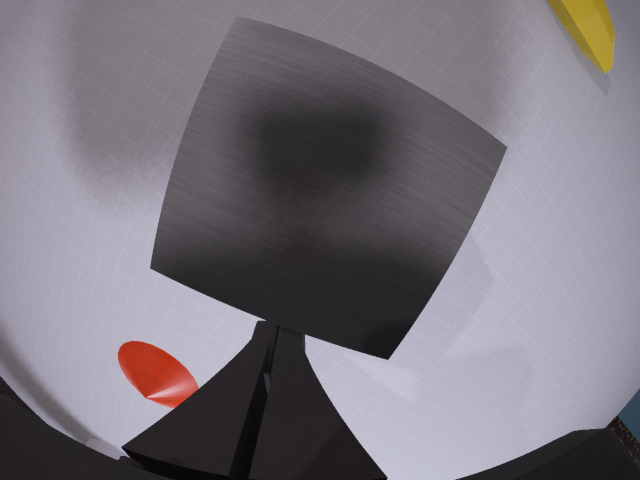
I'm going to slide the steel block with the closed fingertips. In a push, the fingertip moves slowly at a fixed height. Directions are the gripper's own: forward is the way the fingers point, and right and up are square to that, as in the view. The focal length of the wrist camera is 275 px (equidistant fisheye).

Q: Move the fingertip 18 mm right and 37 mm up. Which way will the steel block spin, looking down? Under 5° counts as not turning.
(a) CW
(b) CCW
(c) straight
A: b
